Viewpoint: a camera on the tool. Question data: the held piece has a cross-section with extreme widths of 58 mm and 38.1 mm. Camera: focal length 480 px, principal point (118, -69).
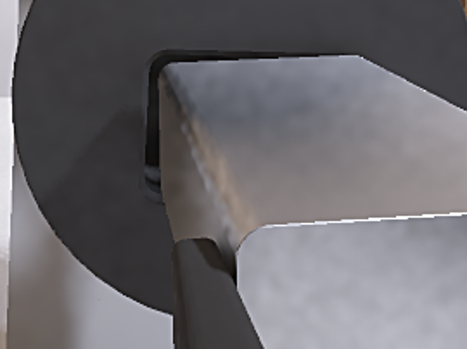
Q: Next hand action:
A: Turn the held piece 3.8 deg clockwise, as seen from its rear end. Shift the held piece 2 mm left and 3 mm toward the bottom of the picture. Then guide it straight in.
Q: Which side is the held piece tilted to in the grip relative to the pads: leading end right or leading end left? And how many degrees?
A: 0.0 deg
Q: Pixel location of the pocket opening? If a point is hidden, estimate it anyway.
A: (253, 129)
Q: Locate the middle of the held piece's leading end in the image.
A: (265, 128)
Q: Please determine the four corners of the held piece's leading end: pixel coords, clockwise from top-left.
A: (158, 63), (368, 54), (369, 190), (161, 203)
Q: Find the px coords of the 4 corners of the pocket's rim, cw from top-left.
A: (150, 55), (360, 61), (351, 199), (144, 198)
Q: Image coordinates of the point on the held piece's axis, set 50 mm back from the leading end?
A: (374, 259)
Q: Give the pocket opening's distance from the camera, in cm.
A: 15.2 cm
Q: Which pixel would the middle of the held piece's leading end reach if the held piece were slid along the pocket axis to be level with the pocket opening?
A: (258, 119)
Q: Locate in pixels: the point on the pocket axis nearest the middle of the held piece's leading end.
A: (259, 137)
